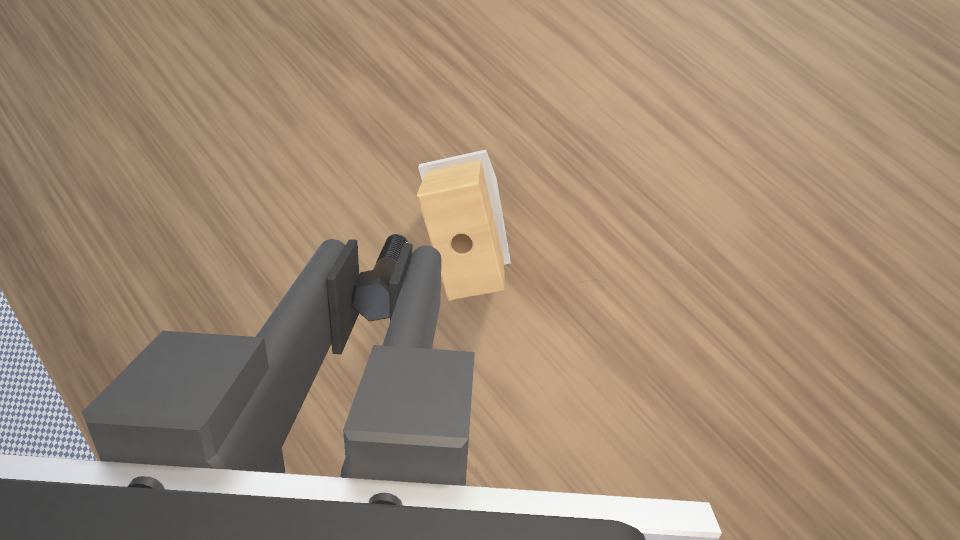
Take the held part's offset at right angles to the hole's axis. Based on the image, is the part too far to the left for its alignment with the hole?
Yes
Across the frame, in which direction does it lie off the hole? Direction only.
left
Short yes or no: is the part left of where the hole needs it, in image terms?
Yes
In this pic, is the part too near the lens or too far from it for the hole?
Too near
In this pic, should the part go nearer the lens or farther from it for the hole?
Farther
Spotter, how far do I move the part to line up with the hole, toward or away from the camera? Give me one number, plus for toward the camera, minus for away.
-5.3 mm
